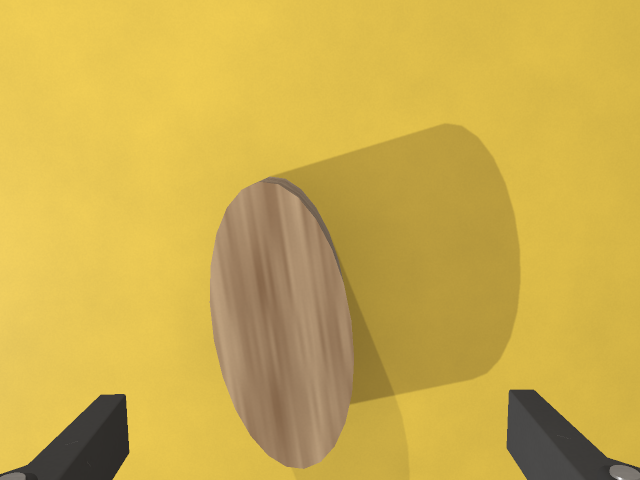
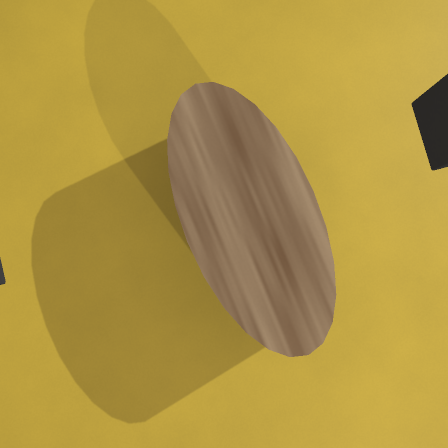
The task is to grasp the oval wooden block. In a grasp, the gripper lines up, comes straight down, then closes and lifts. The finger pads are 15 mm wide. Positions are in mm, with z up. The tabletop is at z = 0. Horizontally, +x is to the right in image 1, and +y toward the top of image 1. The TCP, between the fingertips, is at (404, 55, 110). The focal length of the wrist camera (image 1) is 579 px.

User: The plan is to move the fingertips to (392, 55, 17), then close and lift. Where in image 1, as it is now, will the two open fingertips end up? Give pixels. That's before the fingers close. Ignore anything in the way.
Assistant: (171, 316) and (398, 314)

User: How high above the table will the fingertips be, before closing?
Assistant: 17 mm

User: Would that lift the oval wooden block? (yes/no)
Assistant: yes

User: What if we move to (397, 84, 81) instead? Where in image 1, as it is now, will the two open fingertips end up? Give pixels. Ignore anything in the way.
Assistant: (128, 278) and (451, 274)
